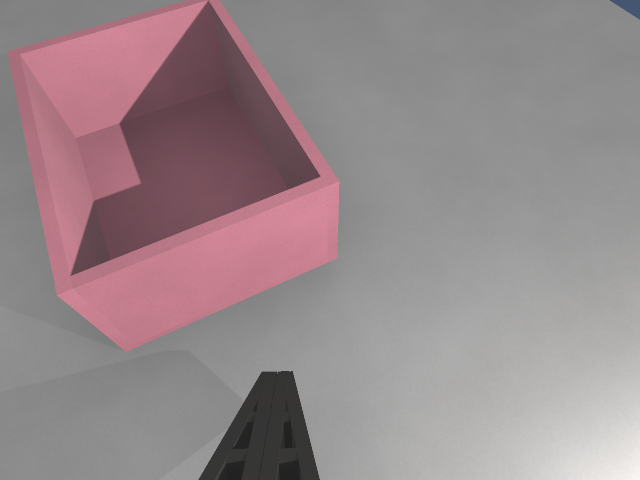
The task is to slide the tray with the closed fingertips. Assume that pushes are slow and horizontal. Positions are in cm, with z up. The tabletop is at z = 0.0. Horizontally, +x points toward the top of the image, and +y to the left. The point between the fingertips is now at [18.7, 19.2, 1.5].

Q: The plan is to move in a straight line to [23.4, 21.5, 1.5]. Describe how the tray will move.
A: It slides along with almost no turn.
